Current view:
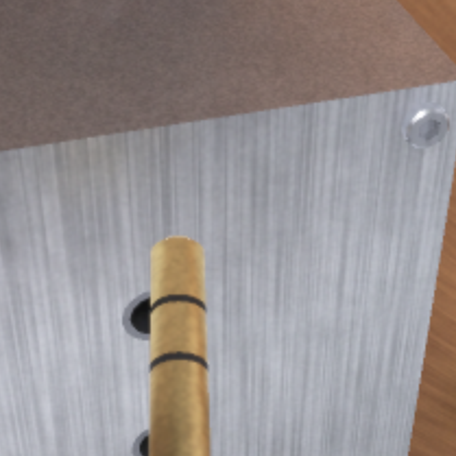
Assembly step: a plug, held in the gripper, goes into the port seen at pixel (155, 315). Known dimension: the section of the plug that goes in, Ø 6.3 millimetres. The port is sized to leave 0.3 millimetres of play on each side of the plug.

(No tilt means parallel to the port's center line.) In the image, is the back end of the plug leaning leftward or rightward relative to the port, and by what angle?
Leftward, 16°

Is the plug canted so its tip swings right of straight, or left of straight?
Right

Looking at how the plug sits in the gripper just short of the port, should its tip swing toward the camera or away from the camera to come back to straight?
Its tip should swing 10° away from the camera.

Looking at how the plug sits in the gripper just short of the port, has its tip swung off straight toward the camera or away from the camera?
Its tip has swung 10° toward the camera.

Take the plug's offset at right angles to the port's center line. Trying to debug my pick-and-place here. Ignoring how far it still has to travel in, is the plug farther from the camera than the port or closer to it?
Closer

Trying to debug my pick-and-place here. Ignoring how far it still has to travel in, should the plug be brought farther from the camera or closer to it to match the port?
Farther

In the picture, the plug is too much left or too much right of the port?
Too much right

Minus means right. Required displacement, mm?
5.6 mm

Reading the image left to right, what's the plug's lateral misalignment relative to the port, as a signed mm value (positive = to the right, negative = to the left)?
+5.6 mm
